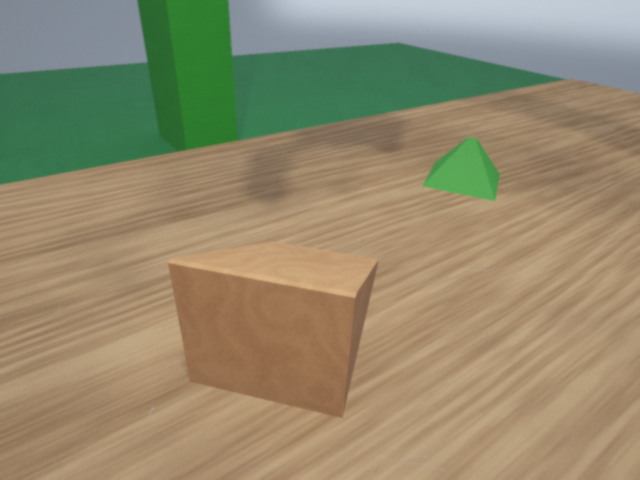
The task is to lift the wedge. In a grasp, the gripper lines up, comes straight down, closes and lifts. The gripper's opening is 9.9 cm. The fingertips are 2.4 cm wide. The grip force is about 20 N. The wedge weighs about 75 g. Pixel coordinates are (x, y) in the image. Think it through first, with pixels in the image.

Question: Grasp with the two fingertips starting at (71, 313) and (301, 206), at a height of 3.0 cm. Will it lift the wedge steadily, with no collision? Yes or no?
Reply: Way in: clear.
The fingers overlap it by 0.7 cm from their tips.
They meet a corner or a slope.
That's too steep for friction to hold.
Answer: No
